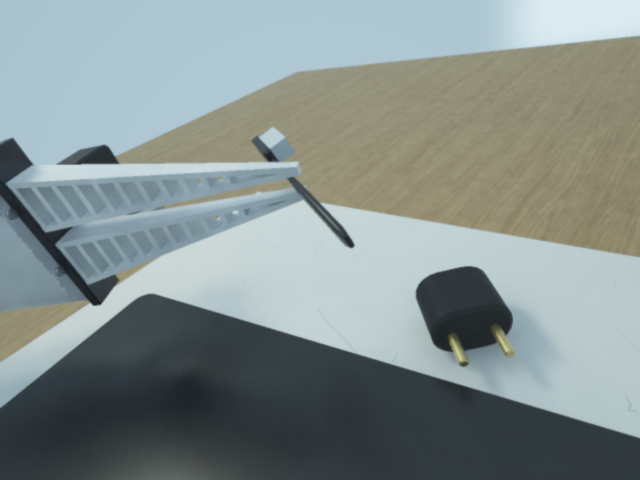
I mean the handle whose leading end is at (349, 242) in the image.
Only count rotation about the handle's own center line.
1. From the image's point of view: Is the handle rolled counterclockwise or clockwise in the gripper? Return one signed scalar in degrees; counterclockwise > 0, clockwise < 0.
+14
